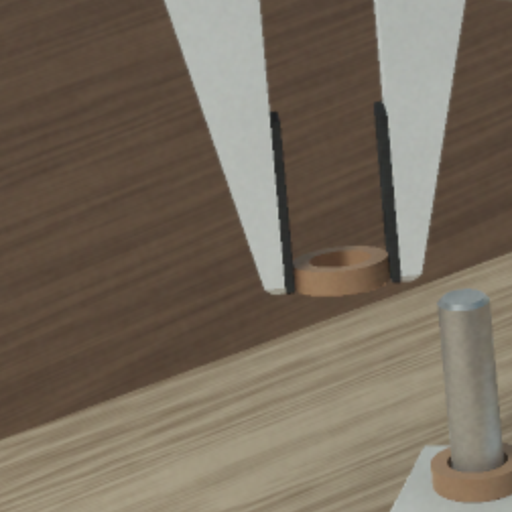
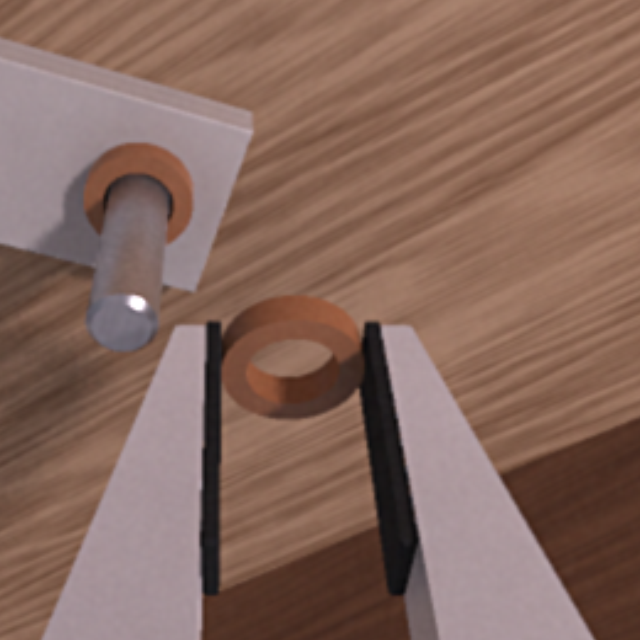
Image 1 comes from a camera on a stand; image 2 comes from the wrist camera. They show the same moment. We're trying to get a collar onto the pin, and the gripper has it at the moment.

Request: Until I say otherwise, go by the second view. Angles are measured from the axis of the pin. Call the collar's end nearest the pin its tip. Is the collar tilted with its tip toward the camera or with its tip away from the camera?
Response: It's tilted 5° with its tip toward the camera.
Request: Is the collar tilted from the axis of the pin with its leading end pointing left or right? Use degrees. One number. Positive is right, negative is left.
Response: 0
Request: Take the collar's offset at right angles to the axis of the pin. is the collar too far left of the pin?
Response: no
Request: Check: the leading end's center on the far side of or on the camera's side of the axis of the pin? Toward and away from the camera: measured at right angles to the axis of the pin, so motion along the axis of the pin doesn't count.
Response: camera's side
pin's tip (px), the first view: [463, 296]
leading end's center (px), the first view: [342, 283]
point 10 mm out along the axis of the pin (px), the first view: [458, 246]
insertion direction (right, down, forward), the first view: [0.09, 0.97, 0.22]
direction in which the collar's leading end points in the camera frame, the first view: [0.10, 0.99, 0.13]
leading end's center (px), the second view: [290, 345]
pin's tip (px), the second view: [121, 328]
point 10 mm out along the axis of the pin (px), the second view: [114, 377]
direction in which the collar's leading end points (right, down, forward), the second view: [-0.02, -0.68, 0.73]
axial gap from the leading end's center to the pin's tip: 6 mm
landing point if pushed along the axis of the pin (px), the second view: [287, 318]
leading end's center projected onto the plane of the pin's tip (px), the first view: [345, 312]
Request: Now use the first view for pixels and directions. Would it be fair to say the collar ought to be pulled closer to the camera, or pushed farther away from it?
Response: pushed
